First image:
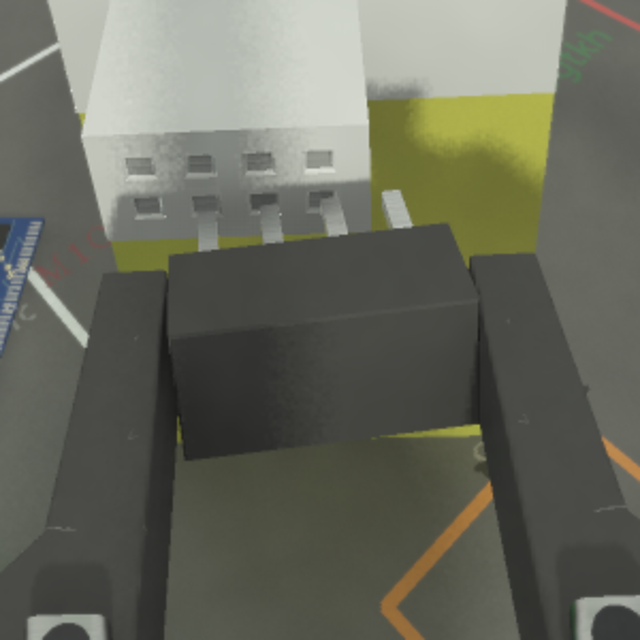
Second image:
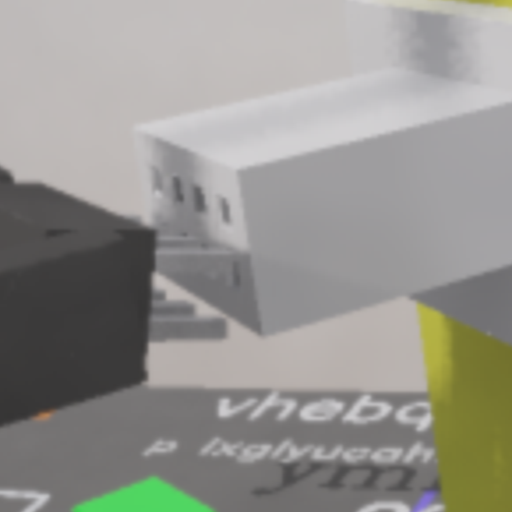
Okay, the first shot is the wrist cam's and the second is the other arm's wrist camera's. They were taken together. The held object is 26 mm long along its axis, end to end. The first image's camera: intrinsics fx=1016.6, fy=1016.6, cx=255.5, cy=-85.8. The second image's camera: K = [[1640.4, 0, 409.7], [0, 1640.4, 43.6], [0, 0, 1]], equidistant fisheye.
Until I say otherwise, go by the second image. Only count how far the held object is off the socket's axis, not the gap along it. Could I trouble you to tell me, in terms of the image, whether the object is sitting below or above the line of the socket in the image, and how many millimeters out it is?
Below, 5.5 mm
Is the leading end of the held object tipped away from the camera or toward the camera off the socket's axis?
Away
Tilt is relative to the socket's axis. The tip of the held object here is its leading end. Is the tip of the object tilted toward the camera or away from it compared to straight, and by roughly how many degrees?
Away from the camera, 11.0°
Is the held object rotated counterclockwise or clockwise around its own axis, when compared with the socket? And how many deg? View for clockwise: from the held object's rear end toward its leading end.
Clockwise, 0.3 deg
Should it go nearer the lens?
No
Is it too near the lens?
Yes
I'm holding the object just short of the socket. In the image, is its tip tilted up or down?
Down
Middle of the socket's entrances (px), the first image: (231, 185)
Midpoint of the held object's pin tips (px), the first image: (301, 234)
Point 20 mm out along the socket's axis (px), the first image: (224, 318)
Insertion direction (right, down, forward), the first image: [0.02, -0.57, 0.82]
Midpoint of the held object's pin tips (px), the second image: (178, 273)
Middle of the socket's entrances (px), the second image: (192, 225)
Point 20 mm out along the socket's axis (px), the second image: (47, 261)
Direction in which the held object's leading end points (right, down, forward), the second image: [0.80, 0.07, 0.59]
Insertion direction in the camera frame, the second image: [0.87, -0.19, 0.46]
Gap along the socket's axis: 6.1 mm
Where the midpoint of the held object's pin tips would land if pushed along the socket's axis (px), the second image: (223, 261)
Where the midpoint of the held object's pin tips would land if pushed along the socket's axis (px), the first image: (300, 197)
